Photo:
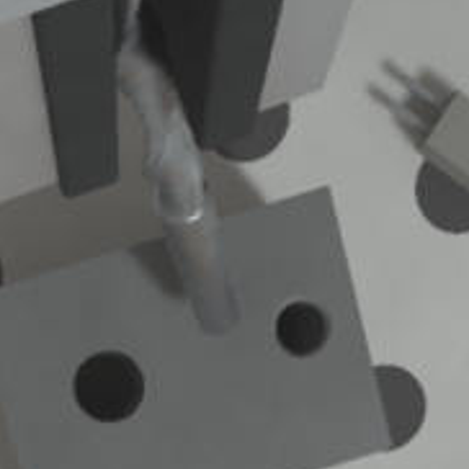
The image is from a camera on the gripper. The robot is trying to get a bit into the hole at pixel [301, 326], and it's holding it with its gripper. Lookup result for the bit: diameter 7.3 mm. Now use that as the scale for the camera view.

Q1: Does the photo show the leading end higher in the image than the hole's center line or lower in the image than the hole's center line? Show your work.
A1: Leading end at (219, 316), hole at (301, 326)
Gap along the axis ≈ 4.9 mm
Pushed straight in, it lands at (214, 318)
Its miss has a component of 8.3 px up in the image
Scale that way ≈ 6.1 px/mm
Offset = 8.3 / 6.1 = 1.4 mm
Final answer: higher

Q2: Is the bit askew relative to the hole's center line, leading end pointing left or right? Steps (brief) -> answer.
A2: Leading end at (219, 316)
50 mm back along its center line: (163, 141)
If it were straight, that would be at (288, 284)
The difference has a component of 121.1 px left
At about 8.64 px/mm, that's 121.1 / 8.64 = 14.0 mm
Its tail end leans asin(14.0 / 50) = 16° that way, so its leading end points right
Final answer: right

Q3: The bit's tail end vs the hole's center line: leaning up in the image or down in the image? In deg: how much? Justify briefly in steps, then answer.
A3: Leading end at (219, 316)
50 mm back along its center line: (163, 141)
If it were straight, that would be at (288, 284)
The difference has a component of 148.3 px up in the image
At about 9.21 px/mm, that's 148.3 / 9.21 = 16.1 mm
Its tail end leans asin(16.1 / 50) = 19° that way, so its leading end points down in the image
Final answer: up, 19°

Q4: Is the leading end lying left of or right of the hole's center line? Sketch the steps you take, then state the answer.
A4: Leading end at (219, 316), hole at (301, 326)
Gap along the axis ≈ 4.9 mm
Pushed straight in, it lands at (214, 318)
Its miss has a component of 87.1 px left
Scale that way ≈ 5.84 px/mm
Offset = 87.1 / 5.84 = 14.9 mm
Final answer: left
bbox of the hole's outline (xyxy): [276, 300, 326, 352]
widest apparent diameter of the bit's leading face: 36 px
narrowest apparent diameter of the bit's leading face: 33 px
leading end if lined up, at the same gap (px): (308, 324)
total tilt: 25°
